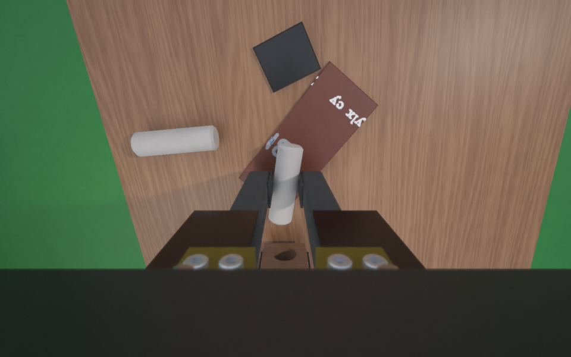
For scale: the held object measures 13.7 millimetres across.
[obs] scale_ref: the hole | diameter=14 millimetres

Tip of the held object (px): (279, 220)
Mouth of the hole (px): (284, 253)
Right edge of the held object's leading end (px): (288, 221)
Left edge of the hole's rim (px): (272, 253)
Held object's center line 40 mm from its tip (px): (289, 154)
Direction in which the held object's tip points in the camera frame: [-0.14, 0.94, 0.32]
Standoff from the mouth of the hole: 19 mm
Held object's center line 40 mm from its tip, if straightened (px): (279, 153)
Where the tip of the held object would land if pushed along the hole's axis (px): (279, 248)
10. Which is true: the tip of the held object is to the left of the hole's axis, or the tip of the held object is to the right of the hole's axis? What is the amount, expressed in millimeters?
Left, 3 mm
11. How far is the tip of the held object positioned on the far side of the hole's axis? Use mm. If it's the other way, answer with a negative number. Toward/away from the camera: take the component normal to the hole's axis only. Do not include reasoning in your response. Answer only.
5
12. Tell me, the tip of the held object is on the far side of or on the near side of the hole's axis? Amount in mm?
Far side, 5 mm
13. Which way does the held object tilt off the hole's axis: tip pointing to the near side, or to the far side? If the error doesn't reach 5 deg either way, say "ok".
ok
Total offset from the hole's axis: 6 mm
